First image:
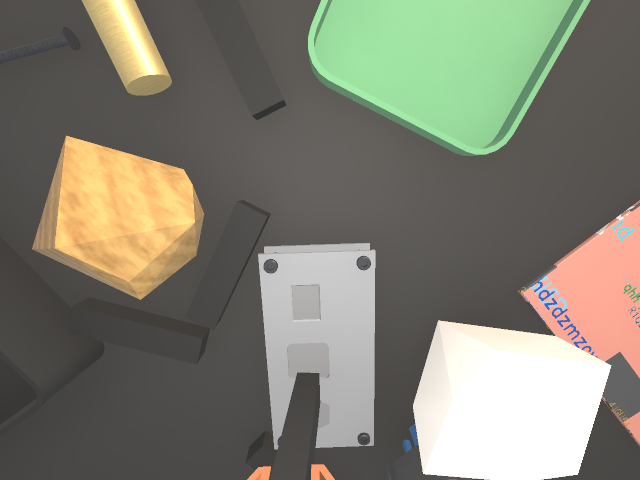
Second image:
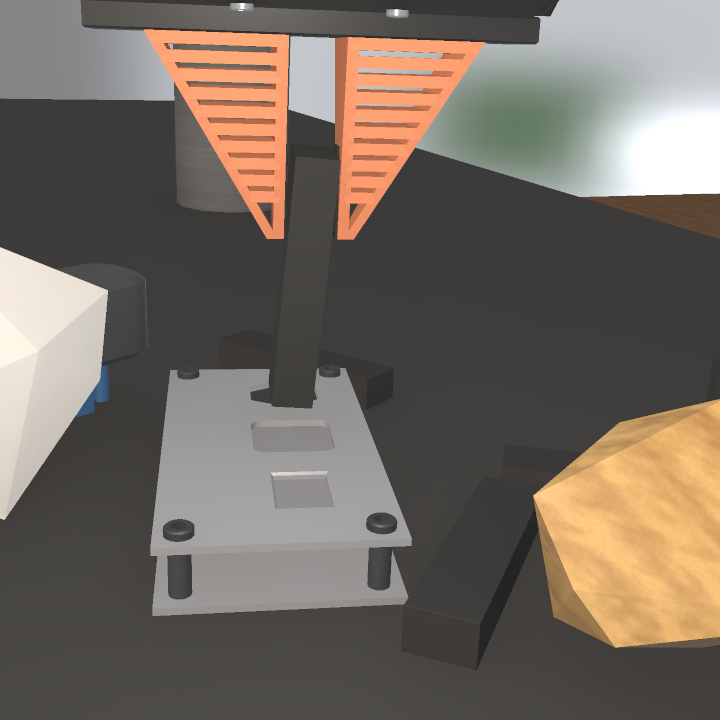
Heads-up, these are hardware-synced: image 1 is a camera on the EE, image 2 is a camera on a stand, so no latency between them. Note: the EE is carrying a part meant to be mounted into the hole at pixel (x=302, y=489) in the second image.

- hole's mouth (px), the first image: [305, 303]
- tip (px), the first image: [308, 387]
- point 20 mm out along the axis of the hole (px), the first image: [303, 324]
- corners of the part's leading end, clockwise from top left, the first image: [297, 372], [319, 372], [320, 402], [298, 401]
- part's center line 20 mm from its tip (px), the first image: [303, 419]
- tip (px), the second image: [289, 395]
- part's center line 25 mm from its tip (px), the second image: [299, 306]
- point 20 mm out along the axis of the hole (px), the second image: [304, 407]
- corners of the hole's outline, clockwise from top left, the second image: [272, 473], [325, 472], [334, 505], [277, 507]
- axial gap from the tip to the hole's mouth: 8.1 mm
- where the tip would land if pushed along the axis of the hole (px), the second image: [289, 423]
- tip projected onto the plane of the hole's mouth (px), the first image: [309, 376]

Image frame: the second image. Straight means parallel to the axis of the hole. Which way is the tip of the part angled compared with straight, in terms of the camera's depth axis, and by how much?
Away from the camera, 4°

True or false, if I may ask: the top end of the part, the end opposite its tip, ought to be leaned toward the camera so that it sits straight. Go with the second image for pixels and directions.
False

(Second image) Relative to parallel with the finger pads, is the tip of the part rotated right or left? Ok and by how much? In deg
4 degrees left

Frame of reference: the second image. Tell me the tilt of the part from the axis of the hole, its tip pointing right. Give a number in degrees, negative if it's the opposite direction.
-5

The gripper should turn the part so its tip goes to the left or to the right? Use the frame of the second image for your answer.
So the tip goes to the right.

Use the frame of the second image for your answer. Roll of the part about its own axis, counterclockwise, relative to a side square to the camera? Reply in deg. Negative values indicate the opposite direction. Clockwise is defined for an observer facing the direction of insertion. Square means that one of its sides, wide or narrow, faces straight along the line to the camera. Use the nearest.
+7

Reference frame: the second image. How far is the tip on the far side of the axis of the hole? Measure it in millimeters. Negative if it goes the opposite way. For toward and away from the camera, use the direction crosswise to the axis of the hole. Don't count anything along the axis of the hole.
+39.2

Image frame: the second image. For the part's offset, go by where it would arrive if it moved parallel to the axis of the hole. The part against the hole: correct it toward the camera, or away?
toward the camera

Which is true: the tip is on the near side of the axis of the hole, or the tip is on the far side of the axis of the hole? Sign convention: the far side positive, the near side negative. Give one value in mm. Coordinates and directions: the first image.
+39.2

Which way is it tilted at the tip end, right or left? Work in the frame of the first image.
right

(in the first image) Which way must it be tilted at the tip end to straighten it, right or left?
left
